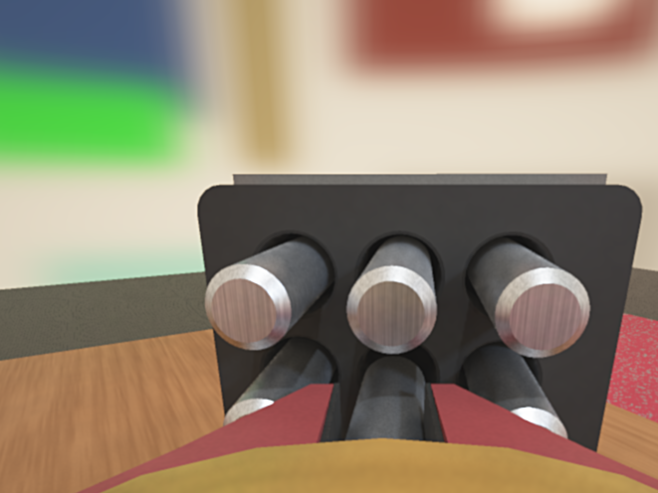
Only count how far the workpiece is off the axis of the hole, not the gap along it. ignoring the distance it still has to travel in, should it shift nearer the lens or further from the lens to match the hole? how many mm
nearer the lens, 1.0 mm
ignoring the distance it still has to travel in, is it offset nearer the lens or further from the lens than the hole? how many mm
further from the lens, 1.0 mm
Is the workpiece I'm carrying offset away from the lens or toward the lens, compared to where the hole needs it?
It's offset away from the lens.
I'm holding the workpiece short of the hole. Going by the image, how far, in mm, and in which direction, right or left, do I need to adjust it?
0.7 mm, right
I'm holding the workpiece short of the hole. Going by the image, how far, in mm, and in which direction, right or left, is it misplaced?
0.7 mm, left
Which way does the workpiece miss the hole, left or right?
left
